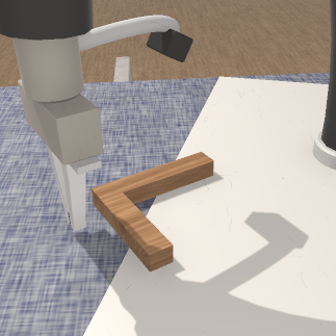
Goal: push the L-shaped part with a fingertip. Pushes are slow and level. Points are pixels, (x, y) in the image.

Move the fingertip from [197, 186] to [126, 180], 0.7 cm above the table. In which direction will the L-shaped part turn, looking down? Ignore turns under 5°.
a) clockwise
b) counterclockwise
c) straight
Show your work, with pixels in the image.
In the image, it goes mostly left.
The center of mass is at [147, 199].
The push's line passes above the center of mass.
Pushing left, above the center of mass, turns it counterclockwise.
Answer: b
